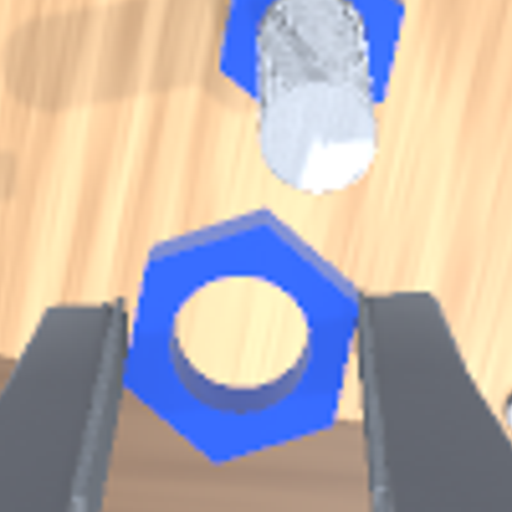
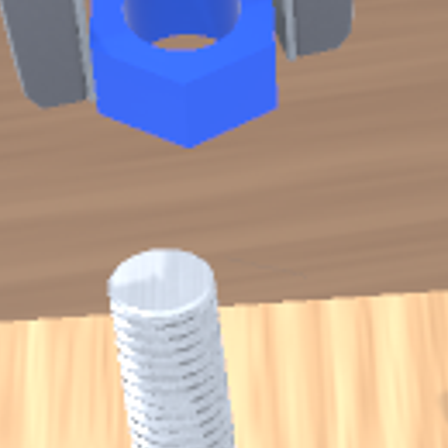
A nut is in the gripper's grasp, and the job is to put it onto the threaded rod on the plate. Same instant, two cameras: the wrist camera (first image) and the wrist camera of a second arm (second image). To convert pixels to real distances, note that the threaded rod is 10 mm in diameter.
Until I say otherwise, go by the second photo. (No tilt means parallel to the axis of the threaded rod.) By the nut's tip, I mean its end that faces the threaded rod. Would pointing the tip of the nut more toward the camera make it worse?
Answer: No
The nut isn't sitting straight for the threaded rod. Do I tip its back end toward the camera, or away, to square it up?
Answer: Away
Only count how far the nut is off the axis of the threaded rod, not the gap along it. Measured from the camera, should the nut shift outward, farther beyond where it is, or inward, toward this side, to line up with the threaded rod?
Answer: Inward
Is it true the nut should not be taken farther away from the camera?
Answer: Yes
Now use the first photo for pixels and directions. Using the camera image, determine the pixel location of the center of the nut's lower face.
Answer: (242, 322)
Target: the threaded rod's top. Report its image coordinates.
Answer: (317, 139)
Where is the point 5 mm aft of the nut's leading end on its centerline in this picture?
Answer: (241, 335)
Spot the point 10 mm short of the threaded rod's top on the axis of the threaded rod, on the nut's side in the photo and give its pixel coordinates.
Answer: (320, 180)
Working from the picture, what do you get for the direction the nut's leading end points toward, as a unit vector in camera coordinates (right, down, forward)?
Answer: [0.04, -0.20, 0.98]
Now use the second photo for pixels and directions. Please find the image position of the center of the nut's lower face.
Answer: (187, 75)
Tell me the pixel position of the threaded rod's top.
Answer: (160, 279)
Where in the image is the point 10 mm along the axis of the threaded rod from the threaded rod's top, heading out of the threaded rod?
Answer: (148, 192)
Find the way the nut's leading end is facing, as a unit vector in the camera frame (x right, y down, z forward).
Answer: [-0.06, 0.57, 0.82]
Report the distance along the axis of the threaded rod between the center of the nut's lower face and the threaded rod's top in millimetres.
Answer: 14.6 mm
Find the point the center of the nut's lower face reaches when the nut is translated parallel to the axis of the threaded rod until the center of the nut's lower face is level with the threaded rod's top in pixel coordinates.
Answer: (203, 203)
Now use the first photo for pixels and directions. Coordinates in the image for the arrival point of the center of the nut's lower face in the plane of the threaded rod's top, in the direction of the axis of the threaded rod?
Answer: (244, 252)
